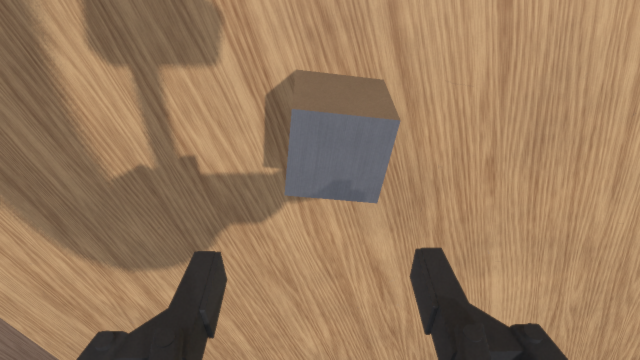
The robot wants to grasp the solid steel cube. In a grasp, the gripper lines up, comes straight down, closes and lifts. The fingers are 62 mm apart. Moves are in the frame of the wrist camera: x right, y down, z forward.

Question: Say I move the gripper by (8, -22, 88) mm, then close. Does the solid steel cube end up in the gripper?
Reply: No

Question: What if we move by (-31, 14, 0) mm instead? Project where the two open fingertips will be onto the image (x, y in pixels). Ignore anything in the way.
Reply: (130, 307) and (318, 304)
